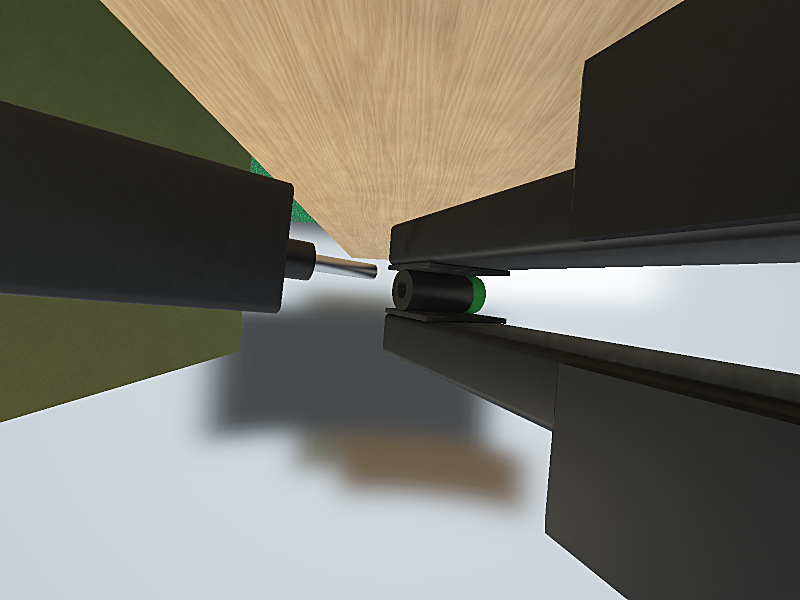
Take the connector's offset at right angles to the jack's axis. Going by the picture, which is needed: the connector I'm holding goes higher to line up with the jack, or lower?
lower

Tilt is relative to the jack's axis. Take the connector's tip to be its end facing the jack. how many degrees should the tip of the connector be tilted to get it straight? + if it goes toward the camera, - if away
+6°

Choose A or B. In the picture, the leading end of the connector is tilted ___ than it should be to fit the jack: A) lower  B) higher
A

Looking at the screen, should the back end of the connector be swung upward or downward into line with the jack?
downward

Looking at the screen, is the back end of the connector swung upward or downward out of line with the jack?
upward

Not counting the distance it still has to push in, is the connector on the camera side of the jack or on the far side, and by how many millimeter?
On the far side, 4.8 mm.

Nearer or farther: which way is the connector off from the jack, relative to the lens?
Farther
